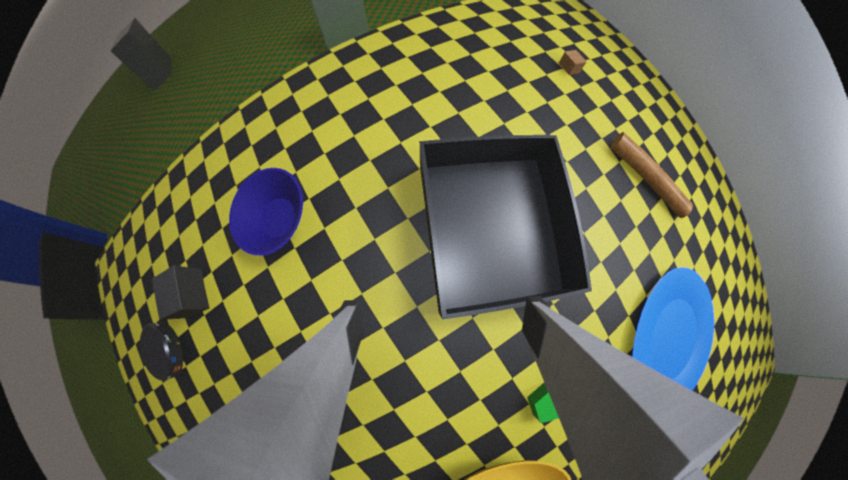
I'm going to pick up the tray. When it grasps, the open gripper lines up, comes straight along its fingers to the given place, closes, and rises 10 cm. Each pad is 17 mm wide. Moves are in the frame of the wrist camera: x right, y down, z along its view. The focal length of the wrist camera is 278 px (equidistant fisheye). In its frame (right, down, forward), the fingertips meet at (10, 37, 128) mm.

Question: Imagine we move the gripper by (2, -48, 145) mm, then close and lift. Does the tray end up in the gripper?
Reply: Yes

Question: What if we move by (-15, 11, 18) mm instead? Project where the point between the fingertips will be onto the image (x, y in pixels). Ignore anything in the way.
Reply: (414, 328)

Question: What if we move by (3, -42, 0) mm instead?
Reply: (451, 230)

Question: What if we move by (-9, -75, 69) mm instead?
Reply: (424, 187)

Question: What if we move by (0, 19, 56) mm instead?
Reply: (438, 322)
